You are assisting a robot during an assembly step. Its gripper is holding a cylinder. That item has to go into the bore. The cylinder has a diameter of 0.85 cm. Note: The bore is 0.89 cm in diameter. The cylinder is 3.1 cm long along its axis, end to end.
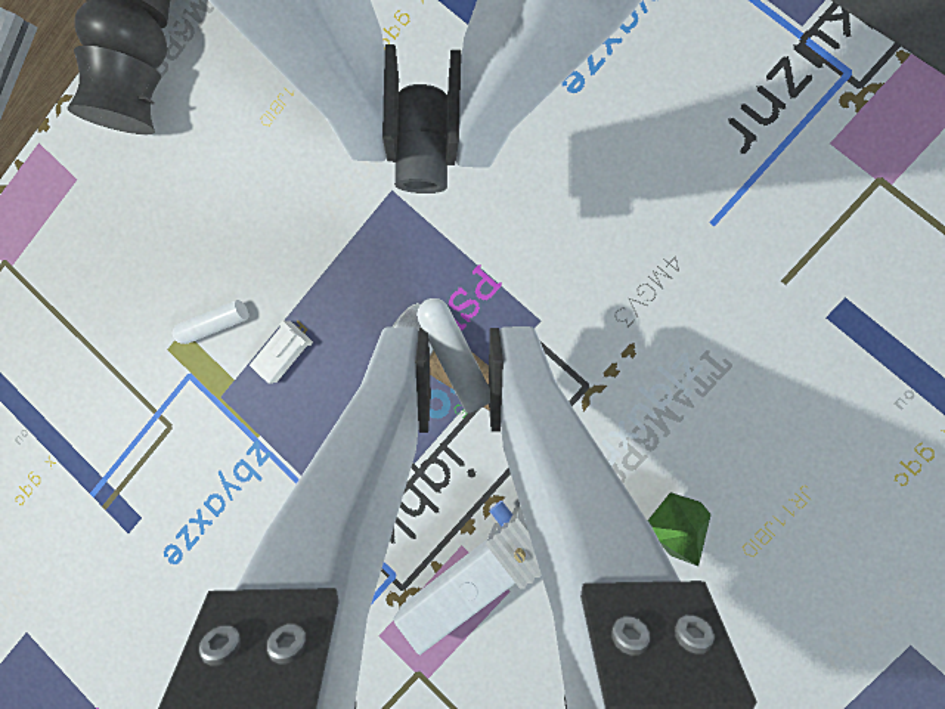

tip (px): (426, 300)
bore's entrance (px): (420, 186)
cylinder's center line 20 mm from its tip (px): (461, 368)
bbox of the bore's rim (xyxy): [403, 181, 437, 191]
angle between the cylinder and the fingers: 67°
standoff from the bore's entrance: 29.7 mm
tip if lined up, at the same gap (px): (417, 300)
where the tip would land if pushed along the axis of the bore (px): (429, 184)
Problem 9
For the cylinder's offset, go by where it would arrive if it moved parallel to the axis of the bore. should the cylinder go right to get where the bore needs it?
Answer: no
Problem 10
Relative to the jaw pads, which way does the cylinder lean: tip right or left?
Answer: left
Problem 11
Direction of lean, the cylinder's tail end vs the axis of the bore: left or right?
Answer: right
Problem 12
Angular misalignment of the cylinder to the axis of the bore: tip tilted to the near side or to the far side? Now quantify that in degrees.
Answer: 2° to the near side
